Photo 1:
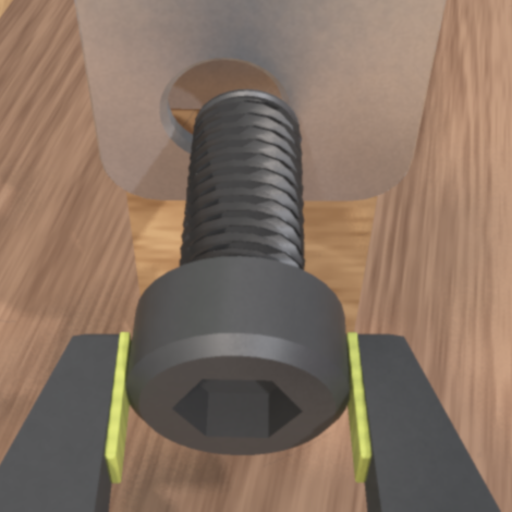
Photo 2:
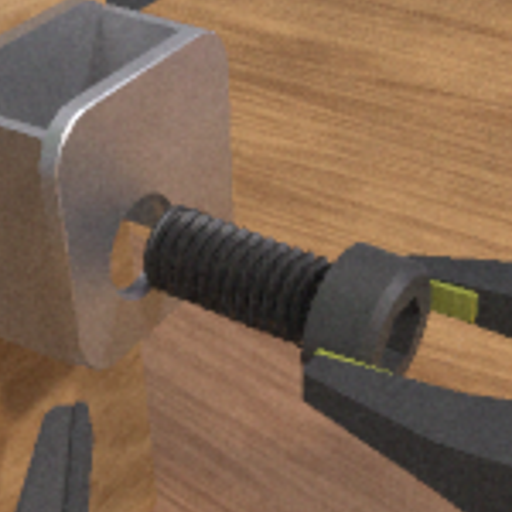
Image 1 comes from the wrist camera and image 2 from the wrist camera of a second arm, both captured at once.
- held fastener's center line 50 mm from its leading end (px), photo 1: [238, 362]
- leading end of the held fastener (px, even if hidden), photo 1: [247, 129]
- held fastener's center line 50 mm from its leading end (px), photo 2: [368, 324]
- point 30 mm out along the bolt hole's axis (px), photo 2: [263, 288]
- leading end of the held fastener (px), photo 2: [167, 246]
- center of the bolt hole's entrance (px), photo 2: [144, 247]
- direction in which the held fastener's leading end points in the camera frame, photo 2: [-0.87, -0.37, 0.32]
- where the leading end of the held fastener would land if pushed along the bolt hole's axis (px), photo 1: [246, 117]
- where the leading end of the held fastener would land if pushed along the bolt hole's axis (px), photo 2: [154, 242]
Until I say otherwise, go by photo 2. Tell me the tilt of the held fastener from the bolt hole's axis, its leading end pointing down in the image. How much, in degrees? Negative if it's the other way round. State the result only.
-2
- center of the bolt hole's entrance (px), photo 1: [225, 113]
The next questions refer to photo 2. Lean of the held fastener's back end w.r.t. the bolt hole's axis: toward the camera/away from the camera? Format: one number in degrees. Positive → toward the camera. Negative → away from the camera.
0
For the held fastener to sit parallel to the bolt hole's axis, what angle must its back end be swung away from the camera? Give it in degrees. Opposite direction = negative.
0
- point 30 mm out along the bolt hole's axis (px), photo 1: [222, 231]
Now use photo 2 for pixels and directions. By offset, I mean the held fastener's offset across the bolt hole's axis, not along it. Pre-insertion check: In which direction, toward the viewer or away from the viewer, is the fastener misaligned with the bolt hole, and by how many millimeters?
Away from the viewer, 3.7 mm
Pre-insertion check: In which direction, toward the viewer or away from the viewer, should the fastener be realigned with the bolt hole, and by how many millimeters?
Toward the viewer, 3.7 mm
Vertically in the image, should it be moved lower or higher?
Lower
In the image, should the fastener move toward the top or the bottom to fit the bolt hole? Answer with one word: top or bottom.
bottom
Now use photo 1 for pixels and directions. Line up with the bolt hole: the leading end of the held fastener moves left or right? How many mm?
left, 4.0 mm
